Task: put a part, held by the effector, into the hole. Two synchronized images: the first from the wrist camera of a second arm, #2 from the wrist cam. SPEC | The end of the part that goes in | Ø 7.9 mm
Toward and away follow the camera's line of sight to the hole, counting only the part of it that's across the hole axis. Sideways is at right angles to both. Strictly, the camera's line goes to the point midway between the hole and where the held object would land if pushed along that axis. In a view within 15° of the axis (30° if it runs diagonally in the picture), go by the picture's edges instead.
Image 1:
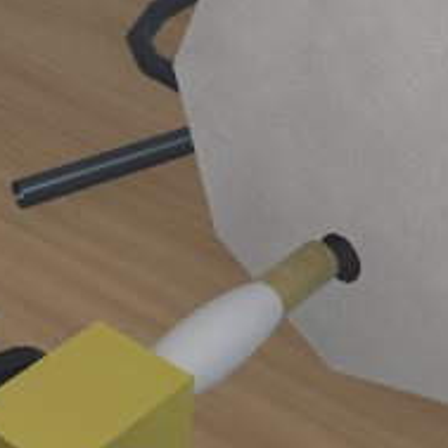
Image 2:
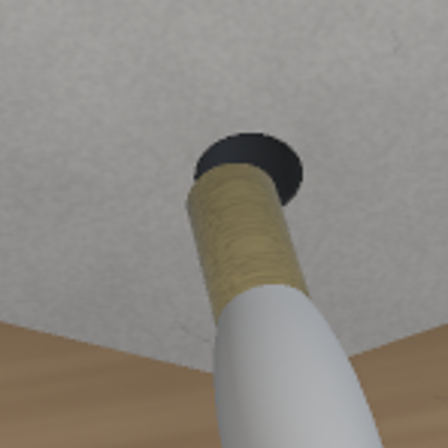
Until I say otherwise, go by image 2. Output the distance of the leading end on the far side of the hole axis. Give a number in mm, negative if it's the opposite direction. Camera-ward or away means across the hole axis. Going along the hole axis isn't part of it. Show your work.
Image 2: leading end at [231, 197], hole at [248, 175]
Image 1: leading end at [320, 259], hole at [340, 258]
Let g be the gap along the axis, d the offset away from image 2's camera, and s the offset to the right in image 2
s ≈ -1.7 mm
In image 2 it looks 1.8 mm out along the axis: 0.63 g + 0.78 d + 0.01 s = 1.8
In image 1 it looks -1.5 mm across the axis (down is positive): 0.66 d + 0.75 s = -1.5
Solving: g = 3.3 mm, d = -0.3 mm
Answer: -0.3
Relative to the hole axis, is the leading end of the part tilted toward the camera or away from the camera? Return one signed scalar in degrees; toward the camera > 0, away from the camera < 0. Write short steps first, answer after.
Leading end at [231, 197]
20 mm back along its center line: [275, 354]
If it were straight, that would be at [241, 362]
The difference has a component of 2.9 px toward the camera
At about 9.16 px/mm, that's 2.9 / 9.16 = 0.3 mm
Its tail end leans asin(0.3 / 20) = 1° that way, so its leading end points away from the camera
Answer: -1
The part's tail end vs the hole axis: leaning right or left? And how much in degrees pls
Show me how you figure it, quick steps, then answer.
Leading end at [231, 197]
20 mm back along its center line: [275, 354]
If it were straight, that would be at [241, 362]
The difference has a component of 34.0 px right
At about 12.9 px/mm, that's 34.0 / 12.9 = 2.6 mm
Its tail end leans asin(2.6 / 20) = 7° that way, so its leading end points left
Answer: Right, 7°
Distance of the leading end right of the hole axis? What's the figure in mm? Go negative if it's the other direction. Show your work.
Leading end at [231, 197], hole at [248, 175]
Gap along the axis ≈ 3.3 mm
Pushed straight in, it lands at [229, 173]
Its miss has a component of 19.2 px left
Scale that way ≈ 11.4 px/mm
Offset = 19.2 / 11.4 = 1.7 mm
Answer: -1.7
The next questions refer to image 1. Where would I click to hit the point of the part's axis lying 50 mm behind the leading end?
[126, 407]
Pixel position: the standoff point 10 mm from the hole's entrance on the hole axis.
[300, 281]
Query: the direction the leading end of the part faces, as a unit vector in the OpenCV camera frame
[0.65, -0.43, 0.63]
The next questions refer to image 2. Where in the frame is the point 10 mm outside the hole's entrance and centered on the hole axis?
[254, 251]
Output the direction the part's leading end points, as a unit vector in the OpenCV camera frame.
[-0.22, -0.60, 0.77]
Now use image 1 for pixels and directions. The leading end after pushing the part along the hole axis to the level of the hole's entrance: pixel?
[333, 252]
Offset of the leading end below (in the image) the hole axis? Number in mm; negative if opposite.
-1.5
